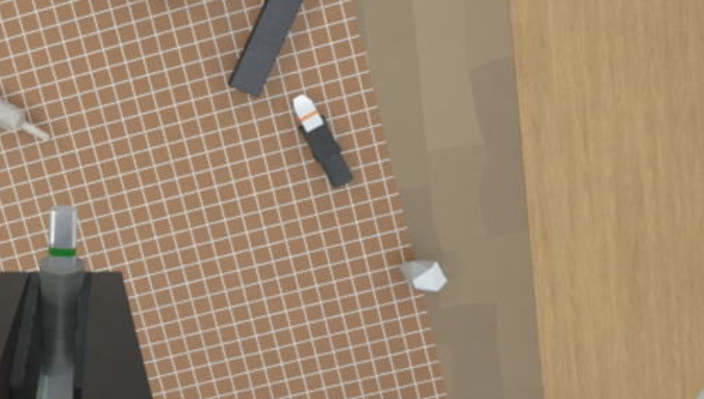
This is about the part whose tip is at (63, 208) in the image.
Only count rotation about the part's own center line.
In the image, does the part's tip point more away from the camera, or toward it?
toward
